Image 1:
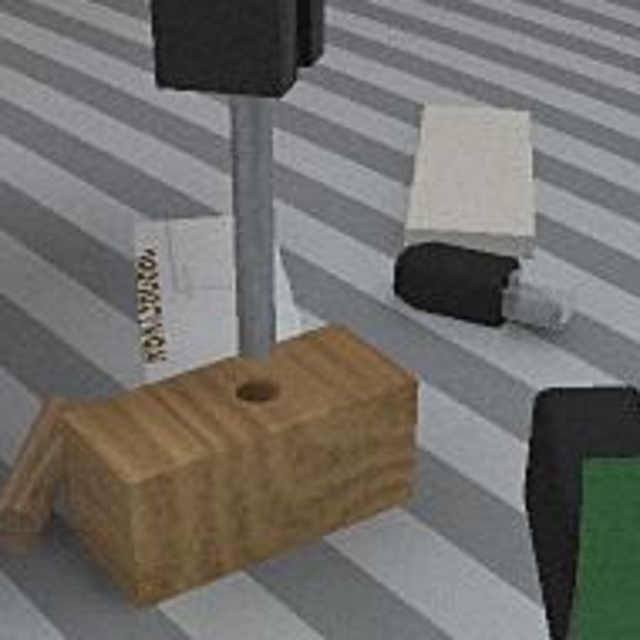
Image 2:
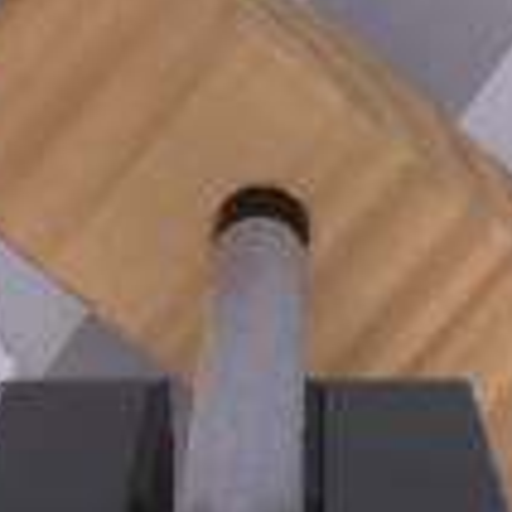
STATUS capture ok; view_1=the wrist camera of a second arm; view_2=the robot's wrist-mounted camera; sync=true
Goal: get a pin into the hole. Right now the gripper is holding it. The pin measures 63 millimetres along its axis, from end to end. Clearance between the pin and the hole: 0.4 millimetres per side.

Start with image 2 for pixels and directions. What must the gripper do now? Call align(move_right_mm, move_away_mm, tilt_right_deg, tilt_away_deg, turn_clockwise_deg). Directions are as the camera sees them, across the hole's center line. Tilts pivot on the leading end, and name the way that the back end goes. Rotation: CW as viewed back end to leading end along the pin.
align(-0.1, 0.3, 0, 0, 0)
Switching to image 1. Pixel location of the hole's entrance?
(256,389)
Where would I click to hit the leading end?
(256,350)
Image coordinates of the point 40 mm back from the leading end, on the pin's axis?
(251,141)
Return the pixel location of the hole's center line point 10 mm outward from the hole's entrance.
(255,341)
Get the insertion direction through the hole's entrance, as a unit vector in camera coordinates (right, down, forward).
[0.02, 0.81, 0.59]
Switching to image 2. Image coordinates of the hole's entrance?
(261,234)
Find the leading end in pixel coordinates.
(259,261)
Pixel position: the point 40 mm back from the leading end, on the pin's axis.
(245,456)
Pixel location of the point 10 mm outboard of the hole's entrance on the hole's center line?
(258,271)
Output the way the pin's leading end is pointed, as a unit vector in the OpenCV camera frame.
[0.00, -0.19, 0.98]
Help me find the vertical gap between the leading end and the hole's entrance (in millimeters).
8 mm
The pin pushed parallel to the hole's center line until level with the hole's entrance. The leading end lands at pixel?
(262,230)
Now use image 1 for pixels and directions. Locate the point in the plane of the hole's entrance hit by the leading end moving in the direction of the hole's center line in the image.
(258,390)
